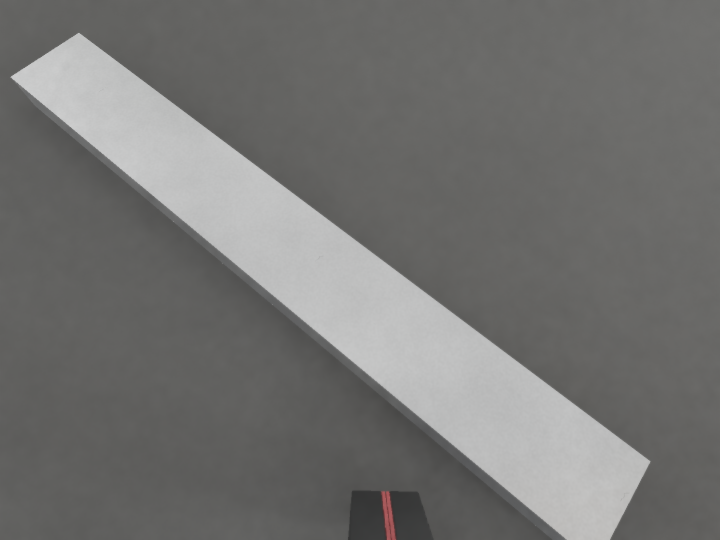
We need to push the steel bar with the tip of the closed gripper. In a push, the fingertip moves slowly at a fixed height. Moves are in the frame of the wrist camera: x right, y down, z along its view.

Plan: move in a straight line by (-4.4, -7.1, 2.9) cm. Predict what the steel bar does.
It slides along with almost no turn.
